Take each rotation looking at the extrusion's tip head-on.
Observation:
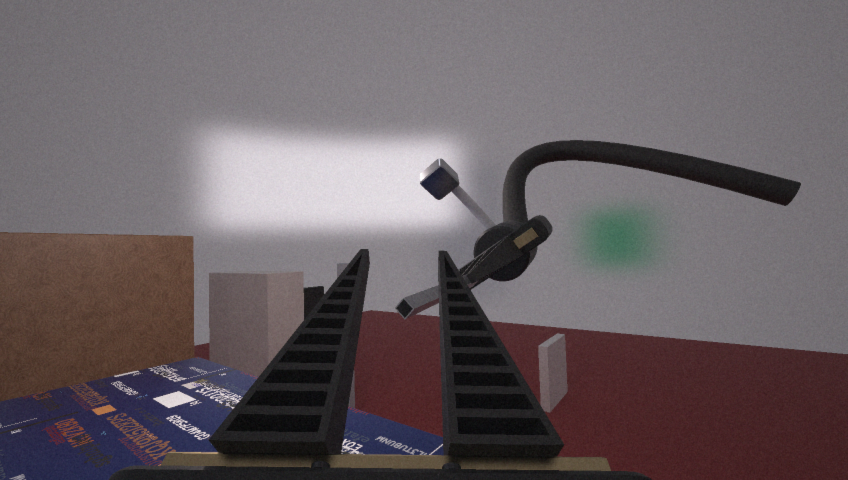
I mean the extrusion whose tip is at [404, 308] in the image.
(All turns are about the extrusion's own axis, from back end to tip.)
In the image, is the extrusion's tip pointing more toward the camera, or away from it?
toward
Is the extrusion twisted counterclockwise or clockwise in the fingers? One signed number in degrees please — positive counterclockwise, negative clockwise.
13
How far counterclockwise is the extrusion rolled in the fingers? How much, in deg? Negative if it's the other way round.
13
